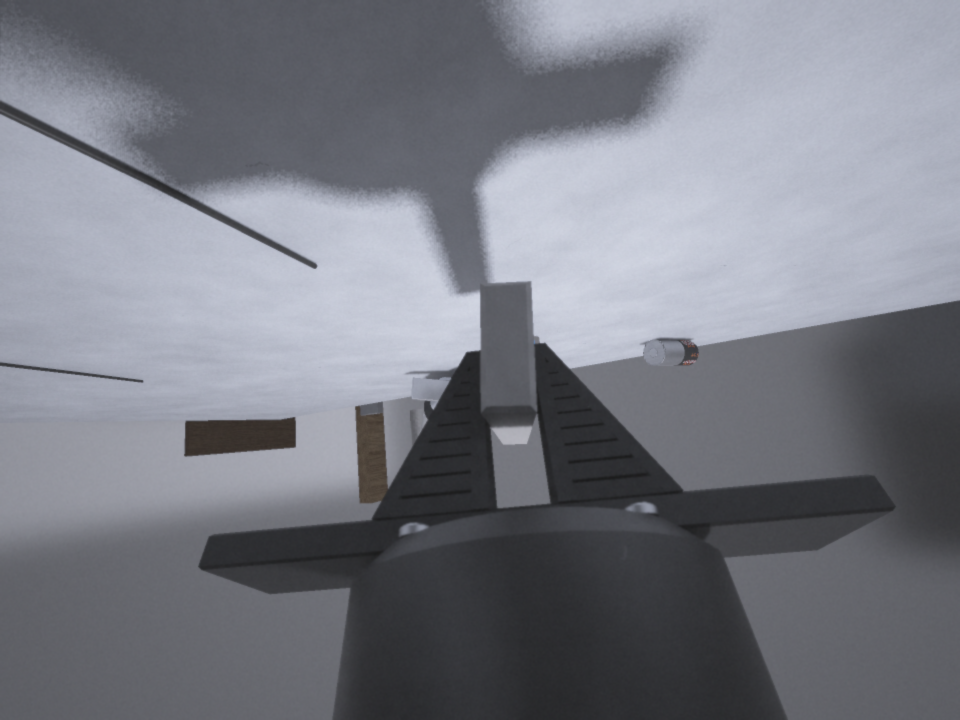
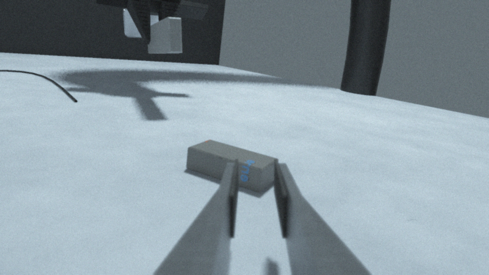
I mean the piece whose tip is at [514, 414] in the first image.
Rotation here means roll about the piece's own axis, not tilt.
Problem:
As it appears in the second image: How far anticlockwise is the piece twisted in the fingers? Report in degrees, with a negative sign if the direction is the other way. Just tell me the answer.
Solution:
5

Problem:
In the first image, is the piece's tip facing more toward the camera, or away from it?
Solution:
Away

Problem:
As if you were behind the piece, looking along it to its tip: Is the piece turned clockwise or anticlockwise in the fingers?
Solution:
Clockwise

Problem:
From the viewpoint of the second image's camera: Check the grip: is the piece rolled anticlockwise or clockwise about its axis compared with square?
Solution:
Anticlockwise

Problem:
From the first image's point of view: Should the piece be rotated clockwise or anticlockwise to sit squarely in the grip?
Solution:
Anticlockwise
